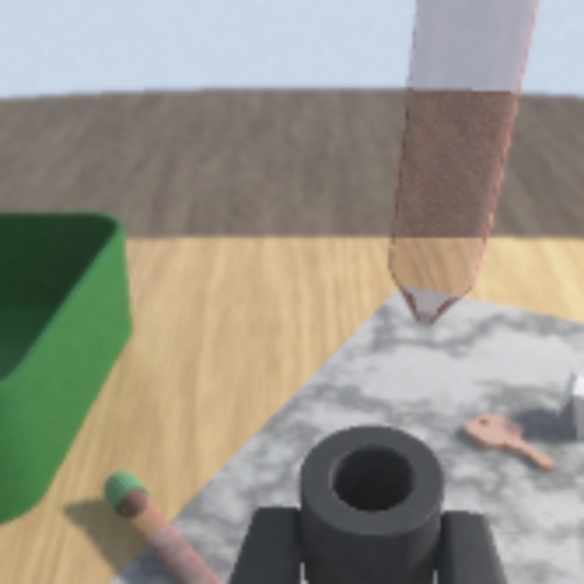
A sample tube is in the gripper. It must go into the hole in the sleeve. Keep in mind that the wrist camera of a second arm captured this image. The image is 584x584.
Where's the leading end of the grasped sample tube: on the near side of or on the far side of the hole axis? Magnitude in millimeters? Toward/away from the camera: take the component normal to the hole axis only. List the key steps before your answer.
Leading end at [425, 317], hole at [371, 477]
Gap along the axis ≈ 29.4 mm
Pushed straight in, it lands at [412, 484]
Its miss has a component of 4.8 px to the near side
Scale that way ≈ 5.93 px/mm
Offset = 4.8 / 5.93 = 0.8 mm
Answer: 0.8 mm to the near side
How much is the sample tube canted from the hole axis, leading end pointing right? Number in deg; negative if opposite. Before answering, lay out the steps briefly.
Leading end at [425, 317]
30 mm back along its center line: [461, 100]
If it were straight, that would be at [441, 69]
The difference has a component of 19.2 px right
At about 11.36 px/mm, that's 19.2 / 11.36 = 1.7 mm
Its tail end leans asin(1.7 / 30) = 3° that way, so its leading end points left
Answer: -3
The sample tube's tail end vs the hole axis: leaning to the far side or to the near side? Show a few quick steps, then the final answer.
Leading end at [425, 317]
30 mm back along its center line: [461, 100]
If it were straight, that would be at [441, 69]
The difference has a component of 24.8 px to the near side
At about 5.21 px/mm, that's 24.8 / 5.21 = 4.8 mm
Its tail end leans asin(4.8 / 30) = 9° that way, so its leading end points to the far side
Answer: near side
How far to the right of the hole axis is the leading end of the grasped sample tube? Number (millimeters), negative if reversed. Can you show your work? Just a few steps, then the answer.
Leading end at [425, 317], hole at [371, 477]
Gap along the axis ≈ 29.4 mm
Pushed straight in, it lands at [412, 484]
Its miss has a component of 40.8 px right
Scale that way ≈ 7.6 px/mm
Offset = 40.8 / 7.6 = 5.4 mm
Answer: +5.4
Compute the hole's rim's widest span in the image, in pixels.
81
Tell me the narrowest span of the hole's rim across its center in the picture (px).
63
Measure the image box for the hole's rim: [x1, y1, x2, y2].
[331, 446, 412, 510]
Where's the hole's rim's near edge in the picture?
[369, 510]
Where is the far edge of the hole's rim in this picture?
[374, 446]
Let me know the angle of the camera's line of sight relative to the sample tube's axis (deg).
40
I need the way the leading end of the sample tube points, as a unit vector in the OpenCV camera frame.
[-0.05, 0.55, 0.83]
